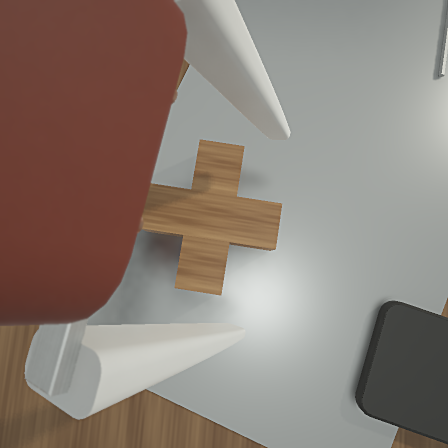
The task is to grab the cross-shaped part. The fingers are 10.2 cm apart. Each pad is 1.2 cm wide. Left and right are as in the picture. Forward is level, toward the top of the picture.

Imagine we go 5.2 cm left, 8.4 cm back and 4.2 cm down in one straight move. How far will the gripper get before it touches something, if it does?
About 5.8 cm
